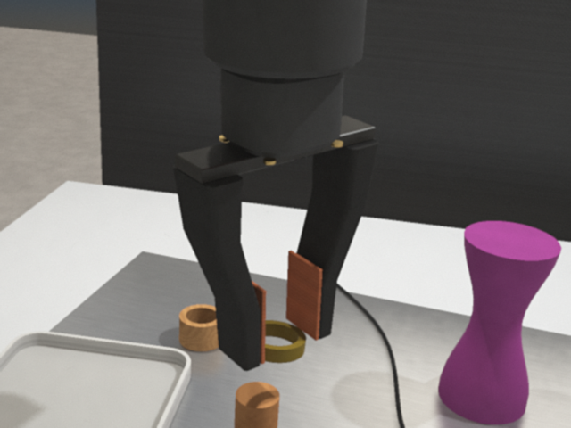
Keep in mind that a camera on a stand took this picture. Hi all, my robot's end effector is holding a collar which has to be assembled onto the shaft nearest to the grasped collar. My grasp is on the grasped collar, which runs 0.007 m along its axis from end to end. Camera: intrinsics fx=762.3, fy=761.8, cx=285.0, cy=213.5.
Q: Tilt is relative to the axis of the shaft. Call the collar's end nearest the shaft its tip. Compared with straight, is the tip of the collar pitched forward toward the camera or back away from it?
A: The tip is pitched forward toward the camera.

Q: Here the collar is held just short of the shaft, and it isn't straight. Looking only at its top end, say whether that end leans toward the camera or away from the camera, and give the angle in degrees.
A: Away from the camera, 5.1°

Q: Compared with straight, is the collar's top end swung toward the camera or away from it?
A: The top end is swung away from the camera.

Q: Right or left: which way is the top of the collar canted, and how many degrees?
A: Right, 3.4 degrees

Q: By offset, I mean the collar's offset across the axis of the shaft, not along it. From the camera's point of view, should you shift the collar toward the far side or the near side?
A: The far side

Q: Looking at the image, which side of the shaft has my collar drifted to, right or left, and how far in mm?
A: Right, 5.9 mm

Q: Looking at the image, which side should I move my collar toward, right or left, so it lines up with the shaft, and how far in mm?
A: Left, 5.9 mm
